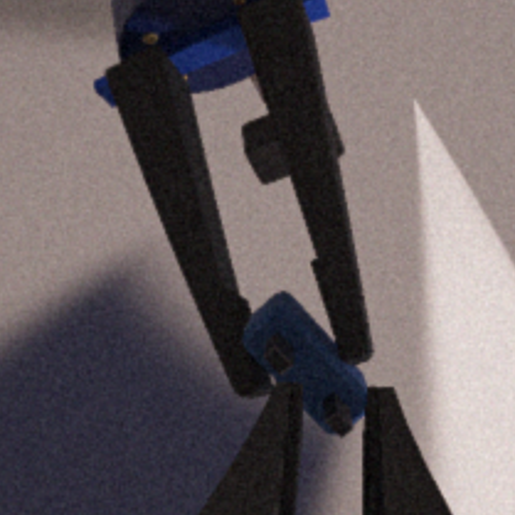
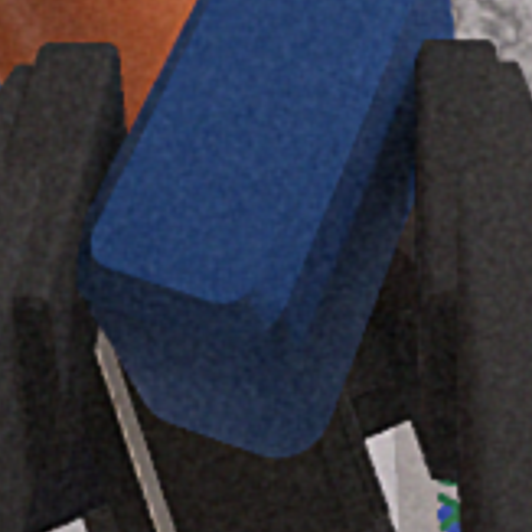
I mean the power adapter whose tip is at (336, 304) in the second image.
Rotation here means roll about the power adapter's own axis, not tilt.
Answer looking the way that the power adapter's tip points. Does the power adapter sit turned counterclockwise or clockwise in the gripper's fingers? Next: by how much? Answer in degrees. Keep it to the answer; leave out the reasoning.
Clockwise, 21°
